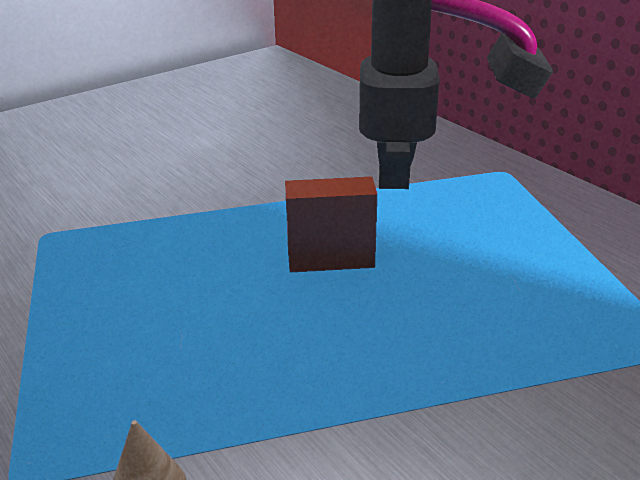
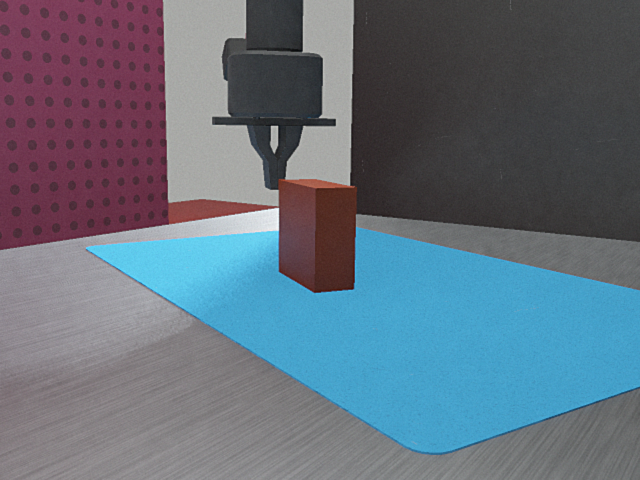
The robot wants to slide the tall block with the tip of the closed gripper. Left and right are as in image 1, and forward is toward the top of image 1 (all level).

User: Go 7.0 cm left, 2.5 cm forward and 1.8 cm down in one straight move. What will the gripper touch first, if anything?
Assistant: The tall block
